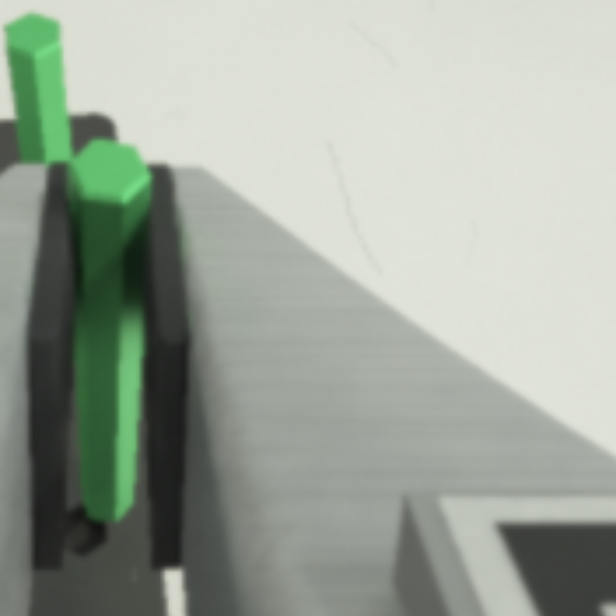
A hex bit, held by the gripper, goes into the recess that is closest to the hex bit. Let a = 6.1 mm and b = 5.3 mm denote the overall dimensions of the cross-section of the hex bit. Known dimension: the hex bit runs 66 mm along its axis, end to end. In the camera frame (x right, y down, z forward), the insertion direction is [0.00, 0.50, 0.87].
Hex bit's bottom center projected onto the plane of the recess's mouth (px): (108, 523)
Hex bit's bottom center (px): (107, 500)
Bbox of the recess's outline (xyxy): [56, 504, 105, 554]
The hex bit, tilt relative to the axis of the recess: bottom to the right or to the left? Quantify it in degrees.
Left, 1.6 degrees
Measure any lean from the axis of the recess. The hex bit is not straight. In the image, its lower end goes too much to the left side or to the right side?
left
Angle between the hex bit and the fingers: 56.2 degrees
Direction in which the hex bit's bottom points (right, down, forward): [-0.03, 0.50, 0.86]
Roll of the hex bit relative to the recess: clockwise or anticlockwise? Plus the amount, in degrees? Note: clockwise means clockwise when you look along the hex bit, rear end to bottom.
Anticlockwise, 15.1 degrees
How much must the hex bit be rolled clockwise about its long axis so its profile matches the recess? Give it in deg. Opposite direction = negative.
15.1
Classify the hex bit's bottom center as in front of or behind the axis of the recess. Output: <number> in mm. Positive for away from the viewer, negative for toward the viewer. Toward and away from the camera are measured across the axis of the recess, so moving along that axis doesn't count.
0
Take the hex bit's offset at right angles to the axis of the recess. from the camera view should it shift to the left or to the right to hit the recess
to the left
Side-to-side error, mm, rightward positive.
3 mm
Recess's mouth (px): (81, 528)
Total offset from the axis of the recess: 3 mm
